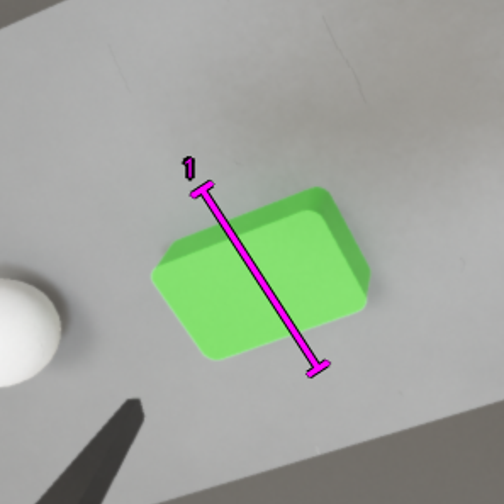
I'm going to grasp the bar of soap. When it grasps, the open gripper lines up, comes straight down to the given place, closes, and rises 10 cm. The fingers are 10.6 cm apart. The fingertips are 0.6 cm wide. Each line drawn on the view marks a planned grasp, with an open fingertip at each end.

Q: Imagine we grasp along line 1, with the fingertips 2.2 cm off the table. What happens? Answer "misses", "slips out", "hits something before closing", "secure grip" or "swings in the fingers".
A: secure grip
